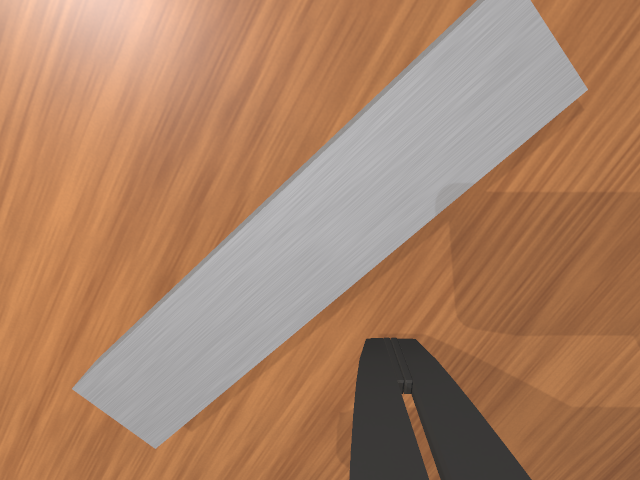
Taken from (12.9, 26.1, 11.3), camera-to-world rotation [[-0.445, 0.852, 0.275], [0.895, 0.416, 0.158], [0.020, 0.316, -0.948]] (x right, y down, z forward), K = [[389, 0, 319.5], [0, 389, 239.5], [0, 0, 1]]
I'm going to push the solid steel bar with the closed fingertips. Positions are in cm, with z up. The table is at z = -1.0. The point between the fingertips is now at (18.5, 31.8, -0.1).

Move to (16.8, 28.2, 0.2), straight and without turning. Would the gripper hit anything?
Yes.

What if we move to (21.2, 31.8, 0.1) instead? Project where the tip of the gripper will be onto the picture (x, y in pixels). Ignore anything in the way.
(352, 406)
